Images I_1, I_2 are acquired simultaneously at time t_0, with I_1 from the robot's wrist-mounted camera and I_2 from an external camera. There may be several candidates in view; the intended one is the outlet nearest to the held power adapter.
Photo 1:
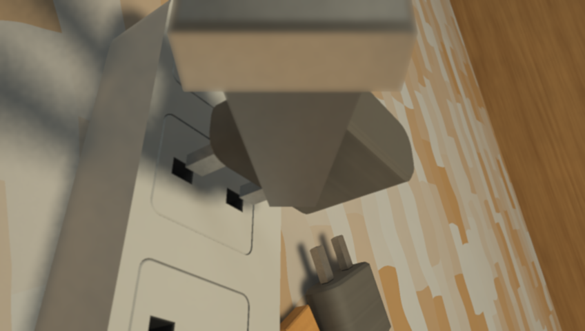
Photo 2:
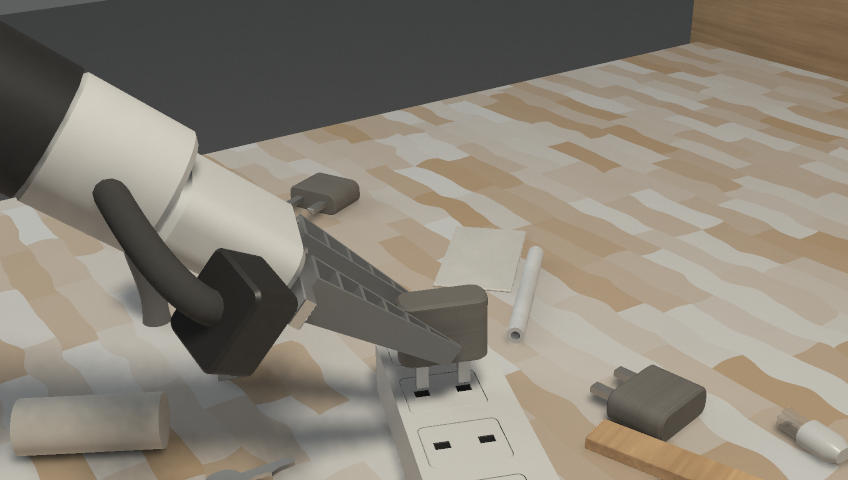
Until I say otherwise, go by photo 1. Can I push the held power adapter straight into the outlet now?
Yes. It's lined up and straight, so slide it straight in.
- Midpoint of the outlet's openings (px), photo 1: (210, 186)
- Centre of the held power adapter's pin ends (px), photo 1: (220, 181)
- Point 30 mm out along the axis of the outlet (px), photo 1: (290, 153)
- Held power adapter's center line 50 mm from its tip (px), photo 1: (369, 120)
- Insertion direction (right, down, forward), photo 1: [-0.80, 0.31, 0.50]
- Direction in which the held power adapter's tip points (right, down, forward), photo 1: [-0.80, 0.32, 0.51]
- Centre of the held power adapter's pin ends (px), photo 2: (442, 383)
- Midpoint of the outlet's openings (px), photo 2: (443, 390)
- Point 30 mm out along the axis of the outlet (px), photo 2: (442, 340)
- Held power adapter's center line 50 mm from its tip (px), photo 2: (441, 298)
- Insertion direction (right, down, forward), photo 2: [0.01, 0.90, 0.43]
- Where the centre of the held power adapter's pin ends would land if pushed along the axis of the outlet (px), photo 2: (443, 390)
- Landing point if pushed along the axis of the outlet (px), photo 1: (210, 186)

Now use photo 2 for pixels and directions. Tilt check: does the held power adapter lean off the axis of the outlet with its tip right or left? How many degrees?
Right, 0.4°
